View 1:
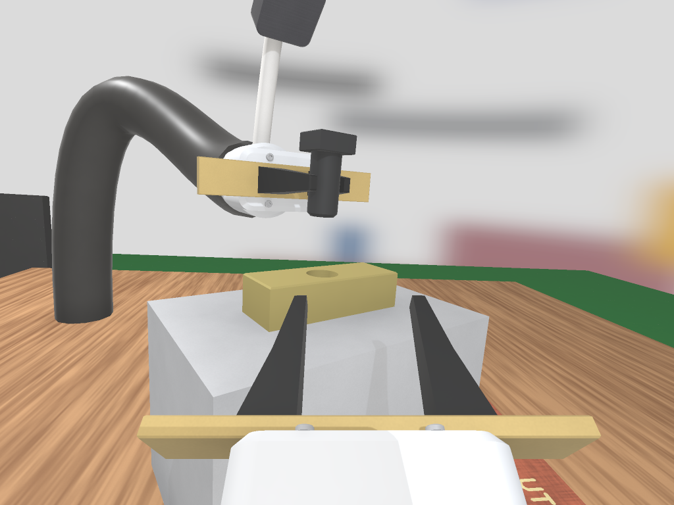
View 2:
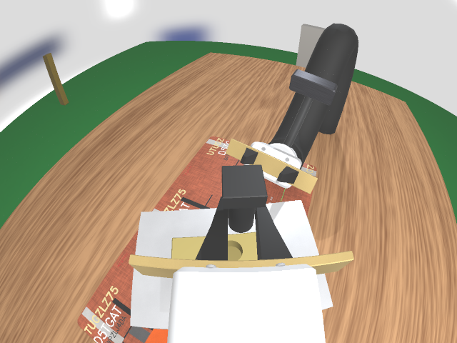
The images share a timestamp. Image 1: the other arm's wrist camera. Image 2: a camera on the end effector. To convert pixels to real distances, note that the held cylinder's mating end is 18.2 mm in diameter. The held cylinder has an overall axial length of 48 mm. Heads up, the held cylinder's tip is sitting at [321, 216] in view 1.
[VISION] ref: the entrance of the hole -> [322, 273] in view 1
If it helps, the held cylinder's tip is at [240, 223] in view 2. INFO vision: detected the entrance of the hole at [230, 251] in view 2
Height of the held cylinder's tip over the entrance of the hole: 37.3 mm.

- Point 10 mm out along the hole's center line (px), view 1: [323, 258]
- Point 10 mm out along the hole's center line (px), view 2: [230, 246]
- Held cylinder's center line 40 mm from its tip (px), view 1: [327, 147]
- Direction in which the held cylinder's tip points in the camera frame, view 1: [-0.08, 0.98, 0.18]
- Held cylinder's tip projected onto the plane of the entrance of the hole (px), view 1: [318, 277]
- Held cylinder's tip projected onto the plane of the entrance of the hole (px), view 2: [238, 243]
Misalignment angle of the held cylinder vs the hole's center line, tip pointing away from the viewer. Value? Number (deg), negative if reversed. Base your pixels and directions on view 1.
0
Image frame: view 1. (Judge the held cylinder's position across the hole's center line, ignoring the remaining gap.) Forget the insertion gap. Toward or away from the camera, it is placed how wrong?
Too much toward the camera
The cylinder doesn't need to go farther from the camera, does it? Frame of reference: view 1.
Yes, it does.
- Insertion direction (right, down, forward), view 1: [-0.06, 0.98, 0.17]
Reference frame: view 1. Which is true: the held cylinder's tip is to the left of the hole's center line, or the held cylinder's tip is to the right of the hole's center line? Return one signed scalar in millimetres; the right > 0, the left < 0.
-2.3
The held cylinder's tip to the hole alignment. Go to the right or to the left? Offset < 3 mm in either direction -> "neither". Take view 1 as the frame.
neither
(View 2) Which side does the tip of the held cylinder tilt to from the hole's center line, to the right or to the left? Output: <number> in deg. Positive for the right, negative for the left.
1
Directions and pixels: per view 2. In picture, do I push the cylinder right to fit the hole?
No
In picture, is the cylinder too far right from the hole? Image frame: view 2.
Yes
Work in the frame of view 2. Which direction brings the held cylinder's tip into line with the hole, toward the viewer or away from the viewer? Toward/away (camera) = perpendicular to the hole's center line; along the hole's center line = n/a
Toward
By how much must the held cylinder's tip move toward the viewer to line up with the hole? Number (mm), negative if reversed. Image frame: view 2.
7.9
